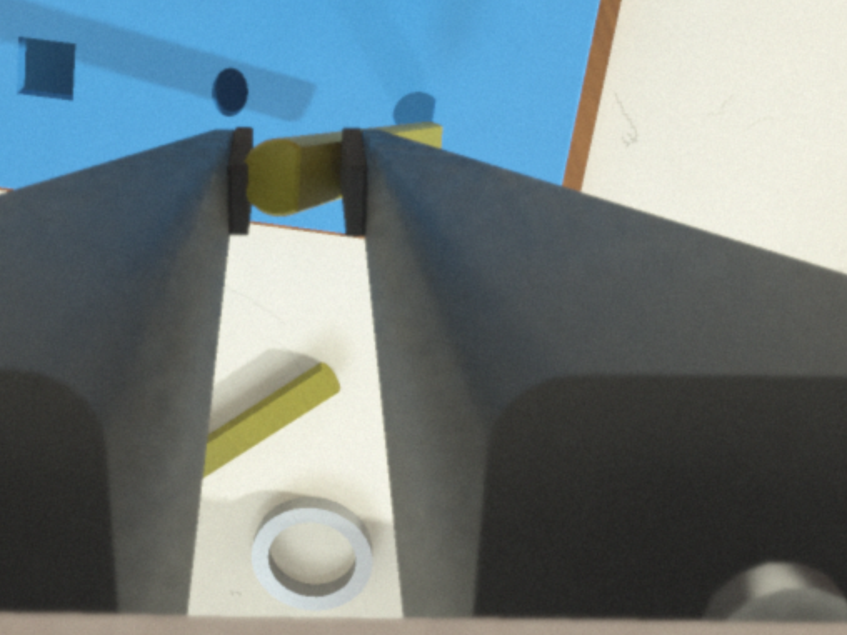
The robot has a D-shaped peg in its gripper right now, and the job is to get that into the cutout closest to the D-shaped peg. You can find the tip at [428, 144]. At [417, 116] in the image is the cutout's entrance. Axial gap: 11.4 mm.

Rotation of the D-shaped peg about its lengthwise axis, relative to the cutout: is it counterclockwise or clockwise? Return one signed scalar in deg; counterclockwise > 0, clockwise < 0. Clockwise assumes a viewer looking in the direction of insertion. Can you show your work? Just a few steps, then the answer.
Across its tip, its midline runs from [427, 168] to [430, 121]
Matched to the cutout, that would run from [424, 167] to [432, 121]
So it's rolled about 6° counterclockwise
So: 6
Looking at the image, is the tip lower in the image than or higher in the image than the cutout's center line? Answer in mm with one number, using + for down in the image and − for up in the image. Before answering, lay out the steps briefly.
Tip at [428, 144], cutout at [417, 116]
Gap along the axis ≈ 11.4 mm
Pushed straight in, it lands at [426, 129]
Its miss has a component of 13.2 px down in the image
Scale that way ≈ 5.21 px/mm
Offset = 13.2 / 5.21 = 2.5 mm
So: 2.5
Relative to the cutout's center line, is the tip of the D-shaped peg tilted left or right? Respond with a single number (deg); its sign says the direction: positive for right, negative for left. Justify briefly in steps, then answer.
Tip at [428, 144]
50 mm back along its center line: [353, 161]
If it were straight, that would be at [444, 239]
The difference has a component of 93.5 px left
At about 7.65 px/mm, that's 93.5 / 7.65 = 12.2 mm
Its back end leans asin(12.2 / 50) = 14° that way, so its tip points right
So: 14
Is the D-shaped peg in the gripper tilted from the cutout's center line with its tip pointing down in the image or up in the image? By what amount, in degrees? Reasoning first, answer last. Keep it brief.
Tip at [428, 144]
50 mm back along its center line: [353, 161]
If it were straight, that would be at [444, 239]
The difference has a component of 70.2 px up in the image
At about 7.25 px/mm, that's 70.2 / 7.25 = 9.7 mm
Its back end leans asin(9.7 / 50) = 11° that way, so its tip points down in the image
So: 11° down
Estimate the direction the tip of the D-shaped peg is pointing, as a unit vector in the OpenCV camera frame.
[0.33, -0.10, 0.94]
